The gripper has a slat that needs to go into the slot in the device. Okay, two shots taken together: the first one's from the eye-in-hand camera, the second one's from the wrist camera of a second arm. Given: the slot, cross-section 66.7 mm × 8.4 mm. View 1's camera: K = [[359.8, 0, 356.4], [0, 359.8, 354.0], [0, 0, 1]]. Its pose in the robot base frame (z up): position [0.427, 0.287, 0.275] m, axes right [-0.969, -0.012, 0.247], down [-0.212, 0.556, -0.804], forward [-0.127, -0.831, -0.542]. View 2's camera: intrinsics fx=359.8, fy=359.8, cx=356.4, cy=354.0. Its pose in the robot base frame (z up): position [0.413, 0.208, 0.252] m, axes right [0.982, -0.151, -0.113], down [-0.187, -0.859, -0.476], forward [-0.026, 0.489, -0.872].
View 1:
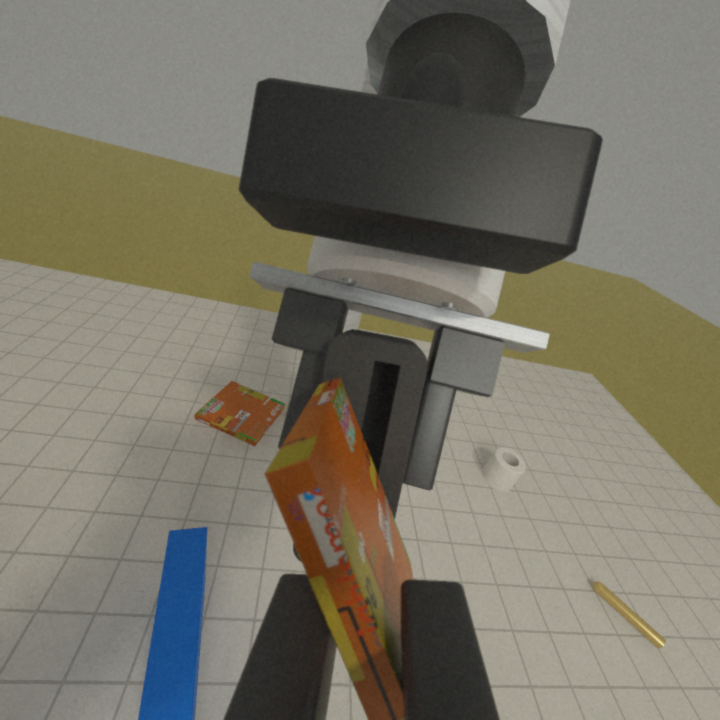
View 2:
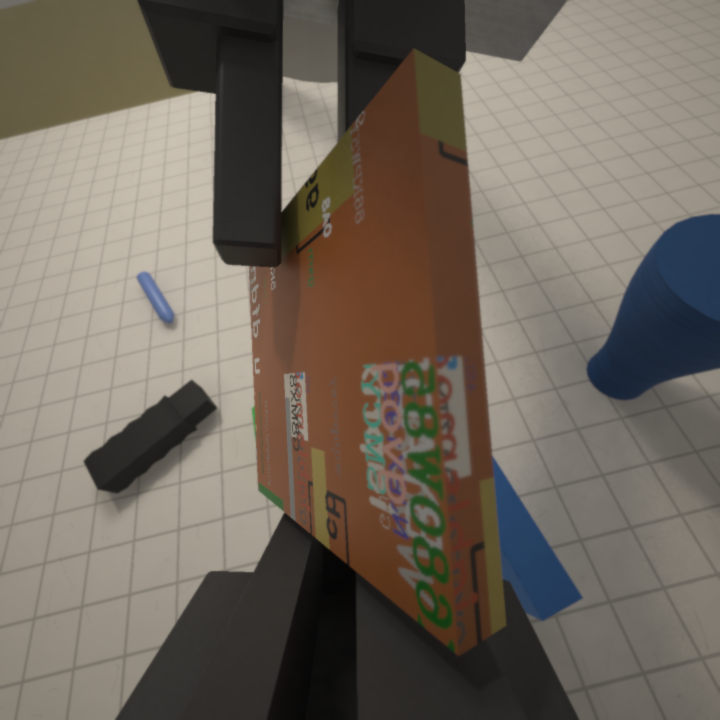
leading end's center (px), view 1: (366, 475)
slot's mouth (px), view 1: (368, 461)
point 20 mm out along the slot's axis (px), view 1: (364, 491)
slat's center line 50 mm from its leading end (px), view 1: (365, 603)
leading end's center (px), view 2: (331, 531)
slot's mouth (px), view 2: (330, 565)
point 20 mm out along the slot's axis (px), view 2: (330, 443)
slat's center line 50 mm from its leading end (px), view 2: (316, 251)
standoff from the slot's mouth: 4 mm
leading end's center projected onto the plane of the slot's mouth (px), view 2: (331, 556)
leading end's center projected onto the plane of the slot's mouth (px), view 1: (367, 469)
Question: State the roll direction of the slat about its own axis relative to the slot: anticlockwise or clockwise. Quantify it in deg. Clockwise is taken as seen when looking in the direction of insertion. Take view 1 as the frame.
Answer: anticlockwise, 30.8 deg
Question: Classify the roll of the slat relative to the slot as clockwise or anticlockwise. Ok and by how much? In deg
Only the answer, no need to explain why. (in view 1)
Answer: anticlockwise, 30.8 deg
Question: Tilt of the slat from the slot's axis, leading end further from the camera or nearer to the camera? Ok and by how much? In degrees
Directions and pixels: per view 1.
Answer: nearer, 0.2 deg
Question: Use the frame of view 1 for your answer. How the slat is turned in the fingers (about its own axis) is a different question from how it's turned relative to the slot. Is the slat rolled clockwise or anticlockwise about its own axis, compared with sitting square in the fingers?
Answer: anticlockwise
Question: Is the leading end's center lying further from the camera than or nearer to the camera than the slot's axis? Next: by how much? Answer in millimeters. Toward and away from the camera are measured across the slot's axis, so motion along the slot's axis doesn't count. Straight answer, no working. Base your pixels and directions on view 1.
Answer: further, 3 mm
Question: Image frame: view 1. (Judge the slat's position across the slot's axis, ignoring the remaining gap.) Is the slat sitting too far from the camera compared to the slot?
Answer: Yes
